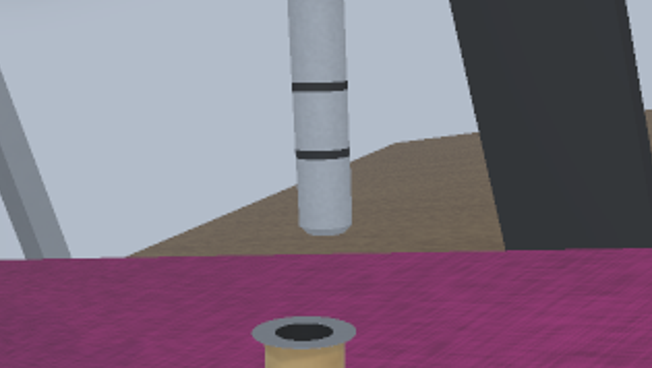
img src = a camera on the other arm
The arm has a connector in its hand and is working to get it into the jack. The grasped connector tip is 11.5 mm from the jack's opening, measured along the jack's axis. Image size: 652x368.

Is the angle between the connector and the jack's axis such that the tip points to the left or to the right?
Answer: Right
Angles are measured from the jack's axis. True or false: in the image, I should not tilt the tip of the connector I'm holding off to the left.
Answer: False
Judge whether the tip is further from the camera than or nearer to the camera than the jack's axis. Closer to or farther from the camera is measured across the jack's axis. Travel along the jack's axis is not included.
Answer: Further
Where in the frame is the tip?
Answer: [326, 232]
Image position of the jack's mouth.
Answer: [304, 332]
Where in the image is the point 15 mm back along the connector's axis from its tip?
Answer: [320, 103]
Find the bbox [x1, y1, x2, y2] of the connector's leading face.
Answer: [307, 228, 344, 235]
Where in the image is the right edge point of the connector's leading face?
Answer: [344, 231]
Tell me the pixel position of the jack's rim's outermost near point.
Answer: [304, 341]
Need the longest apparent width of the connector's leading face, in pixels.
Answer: 37
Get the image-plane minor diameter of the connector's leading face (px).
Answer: 7
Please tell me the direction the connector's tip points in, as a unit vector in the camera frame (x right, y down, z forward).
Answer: [0.03, 0.95, 0.32]
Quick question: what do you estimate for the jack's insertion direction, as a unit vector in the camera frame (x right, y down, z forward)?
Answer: [0.00, 0.94, 0.34]
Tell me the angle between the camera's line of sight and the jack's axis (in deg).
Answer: 72
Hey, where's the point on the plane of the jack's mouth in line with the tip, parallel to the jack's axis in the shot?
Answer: [327, 323]
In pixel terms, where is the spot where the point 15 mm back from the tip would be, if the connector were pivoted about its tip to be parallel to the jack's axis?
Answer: [324, 103]
